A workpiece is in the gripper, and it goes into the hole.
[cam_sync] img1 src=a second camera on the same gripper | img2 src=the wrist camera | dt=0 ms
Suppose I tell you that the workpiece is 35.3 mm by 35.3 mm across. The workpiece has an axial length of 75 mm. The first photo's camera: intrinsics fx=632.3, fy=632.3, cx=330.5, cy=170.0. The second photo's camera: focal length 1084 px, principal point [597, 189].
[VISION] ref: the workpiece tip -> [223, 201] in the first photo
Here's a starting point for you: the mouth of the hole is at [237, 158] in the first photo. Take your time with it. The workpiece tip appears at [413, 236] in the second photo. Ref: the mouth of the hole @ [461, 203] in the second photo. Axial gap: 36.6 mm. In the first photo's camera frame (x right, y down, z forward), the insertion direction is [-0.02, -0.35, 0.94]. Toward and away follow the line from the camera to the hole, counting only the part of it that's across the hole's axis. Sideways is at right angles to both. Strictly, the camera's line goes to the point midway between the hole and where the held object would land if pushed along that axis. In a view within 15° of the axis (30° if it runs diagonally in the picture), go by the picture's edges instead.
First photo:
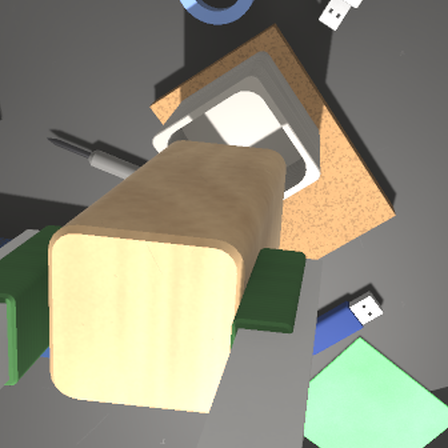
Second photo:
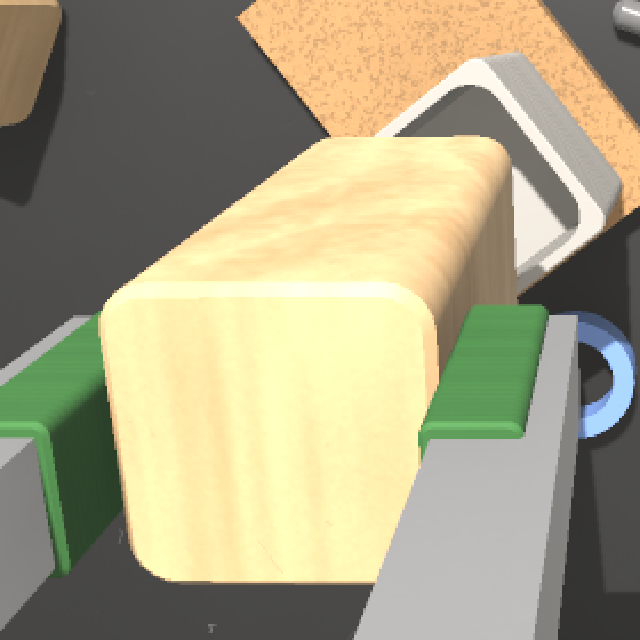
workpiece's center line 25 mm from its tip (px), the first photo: [204, 231]
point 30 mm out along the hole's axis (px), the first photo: [226, 191]
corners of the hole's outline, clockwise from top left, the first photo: [158, 142], [251, 83], [314, 174], [224, 227]
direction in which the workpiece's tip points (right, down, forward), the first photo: [0.03, -0.25, 0.97]
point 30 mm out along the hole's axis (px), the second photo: [424, 231]
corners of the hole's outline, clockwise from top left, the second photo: [332, 185], [475, 69], [594, 221], [448, 331]
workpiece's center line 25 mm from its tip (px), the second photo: [380, 285]
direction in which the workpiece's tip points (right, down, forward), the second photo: [0.03, -0.25, 0.97]
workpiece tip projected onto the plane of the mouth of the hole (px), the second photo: [460, 200]
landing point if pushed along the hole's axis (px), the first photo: [237, 159]
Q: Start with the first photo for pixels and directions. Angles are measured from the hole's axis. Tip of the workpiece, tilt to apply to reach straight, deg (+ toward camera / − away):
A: 4.6°
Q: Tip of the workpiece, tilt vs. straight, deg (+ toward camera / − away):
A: -4.6°
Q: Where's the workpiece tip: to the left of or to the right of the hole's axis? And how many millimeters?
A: 0.3 mm right
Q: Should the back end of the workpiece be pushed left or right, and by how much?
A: Right, 5.1°
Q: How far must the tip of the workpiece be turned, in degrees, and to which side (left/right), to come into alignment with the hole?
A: 5.1 degrees, left
